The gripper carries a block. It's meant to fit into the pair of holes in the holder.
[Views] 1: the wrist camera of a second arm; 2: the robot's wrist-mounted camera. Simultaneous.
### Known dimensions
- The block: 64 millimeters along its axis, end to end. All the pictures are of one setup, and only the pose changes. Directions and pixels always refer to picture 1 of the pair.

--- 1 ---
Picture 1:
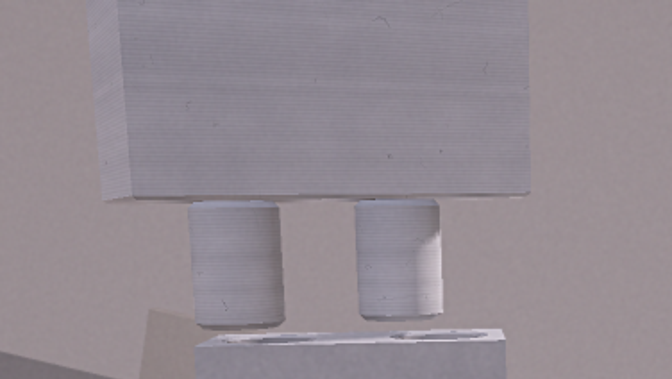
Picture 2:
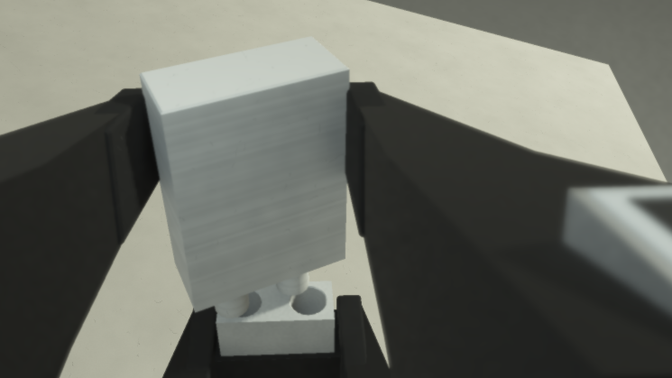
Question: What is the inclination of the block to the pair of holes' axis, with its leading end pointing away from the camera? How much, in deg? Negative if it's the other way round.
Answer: 0.0
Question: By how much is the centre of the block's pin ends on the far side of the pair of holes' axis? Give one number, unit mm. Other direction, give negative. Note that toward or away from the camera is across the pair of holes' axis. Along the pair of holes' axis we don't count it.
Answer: +1.1
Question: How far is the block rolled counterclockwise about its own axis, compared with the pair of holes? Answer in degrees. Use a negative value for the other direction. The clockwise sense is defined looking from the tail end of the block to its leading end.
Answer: +23.7
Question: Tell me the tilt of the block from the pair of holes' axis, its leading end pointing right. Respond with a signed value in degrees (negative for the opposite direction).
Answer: 0.0
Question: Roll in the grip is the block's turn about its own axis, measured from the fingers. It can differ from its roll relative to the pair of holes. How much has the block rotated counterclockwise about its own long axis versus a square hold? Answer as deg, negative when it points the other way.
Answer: +23.7
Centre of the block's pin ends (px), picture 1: [323, 322]
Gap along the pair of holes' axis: 1.4 mm

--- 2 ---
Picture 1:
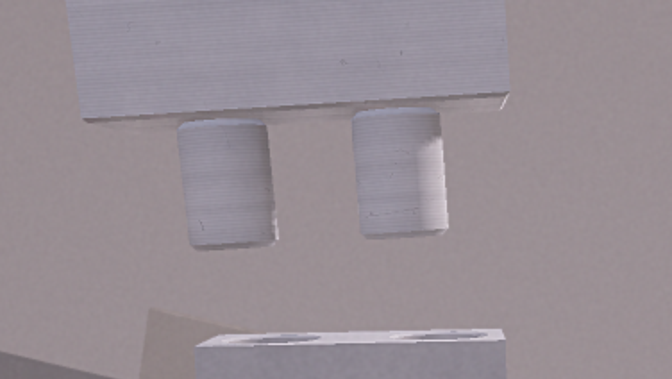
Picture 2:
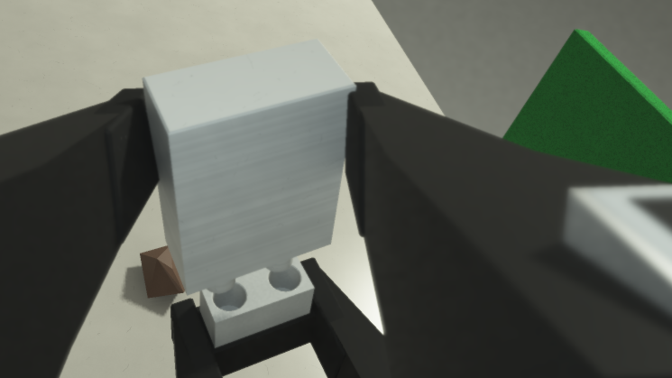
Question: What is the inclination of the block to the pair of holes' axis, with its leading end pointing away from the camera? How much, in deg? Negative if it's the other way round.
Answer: +0.4
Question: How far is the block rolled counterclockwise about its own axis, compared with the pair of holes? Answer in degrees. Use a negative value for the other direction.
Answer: +0.1
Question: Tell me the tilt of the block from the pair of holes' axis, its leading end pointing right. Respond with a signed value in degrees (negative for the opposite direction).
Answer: +2.7
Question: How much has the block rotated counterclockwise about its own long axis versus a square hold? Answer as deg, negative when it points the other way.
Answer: +24.1
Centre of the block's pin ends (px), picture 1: [320, 242]
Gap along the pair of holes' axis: 9.2 mm

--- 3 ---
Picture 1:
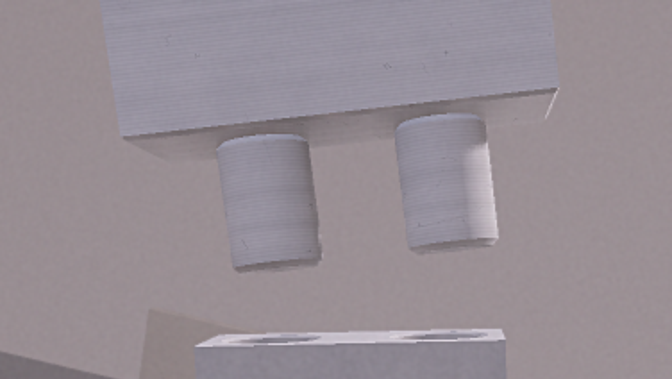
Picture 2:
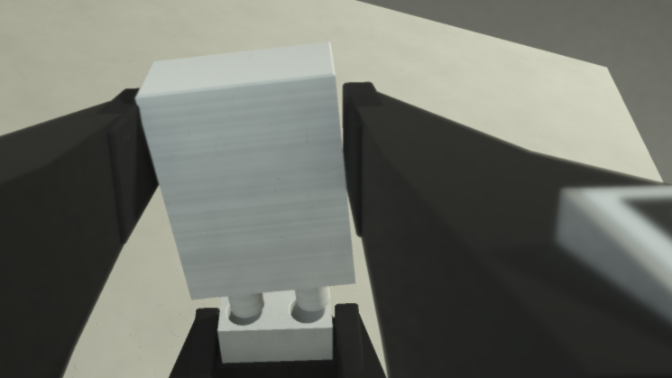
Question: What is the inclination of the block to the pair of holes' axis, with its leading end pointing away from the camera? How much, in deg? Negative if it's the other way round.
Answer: -4.5
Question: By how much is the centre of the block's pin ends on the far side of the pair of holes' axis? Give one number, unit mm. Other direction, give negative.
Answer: -4.8
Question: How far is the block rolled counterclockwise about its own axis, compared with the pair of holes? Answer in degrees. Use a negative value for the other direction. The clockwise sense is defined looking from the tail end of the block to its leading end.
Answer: 0.0
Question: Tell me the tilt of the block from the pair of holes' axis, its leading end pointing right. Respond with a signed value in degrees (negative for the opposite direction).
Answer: +5.0
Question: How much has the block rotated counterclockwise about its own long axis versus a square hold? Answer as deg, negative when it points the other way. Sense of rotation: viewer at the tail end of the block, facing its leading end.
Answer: -0.2
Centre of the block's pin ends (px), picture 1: [366, 259]
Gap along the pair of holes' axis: 7.6 mm

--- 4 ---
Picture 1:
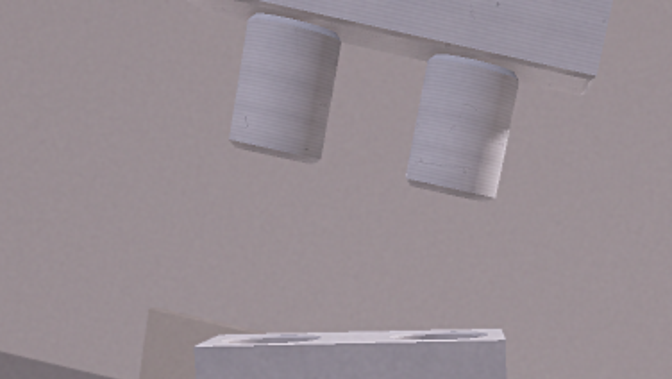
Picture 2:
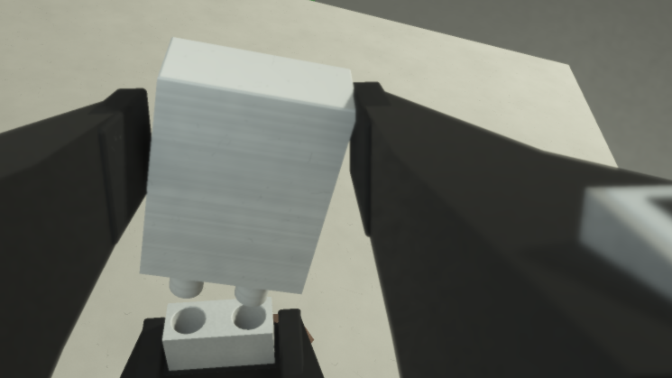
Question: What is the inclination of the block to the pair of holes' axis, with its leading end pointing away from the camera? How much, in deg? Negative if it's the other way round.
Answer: +2.6
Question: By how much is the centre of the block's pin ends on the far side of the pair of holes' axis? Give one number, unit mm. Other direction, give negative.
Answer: -4.7
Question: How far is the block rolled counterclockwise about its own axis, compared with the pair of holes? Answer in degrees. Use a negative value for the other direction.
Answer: -2.5
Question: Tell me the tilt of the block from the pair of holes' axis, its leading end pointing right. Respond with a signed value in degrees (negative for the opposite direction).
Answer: -12.9
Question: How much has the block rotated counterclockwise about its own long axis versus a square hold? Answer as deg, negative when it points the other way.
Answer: -0.1
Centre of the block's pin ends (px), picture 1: [362, 175]
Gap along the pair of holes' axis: 15.3 mm
